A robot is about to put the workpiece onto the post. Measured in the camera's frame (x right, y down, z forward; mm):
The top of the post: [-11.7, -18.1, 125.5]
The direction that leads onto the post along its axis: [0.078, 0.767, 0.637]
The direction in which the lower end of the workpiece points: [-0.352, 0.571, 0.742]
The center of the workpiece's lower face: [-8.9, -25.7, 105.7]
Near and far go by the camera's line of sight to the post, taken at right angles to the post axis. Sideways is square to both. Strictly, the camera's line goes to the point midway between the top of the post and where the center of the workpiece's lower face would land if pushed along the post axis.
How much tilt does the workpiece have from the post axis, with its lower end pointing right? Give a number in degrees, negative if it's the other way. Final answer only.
-22.9
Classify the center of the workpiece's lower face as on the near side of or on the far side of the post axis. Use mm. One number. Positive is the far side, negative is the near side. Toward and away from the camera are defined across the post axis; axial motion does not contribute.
-11
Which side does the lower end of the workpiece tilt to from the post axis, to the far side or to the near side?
far side
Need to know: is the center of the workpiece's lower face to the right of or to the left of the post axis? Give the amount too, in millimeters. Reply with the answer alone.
right, 3 mm
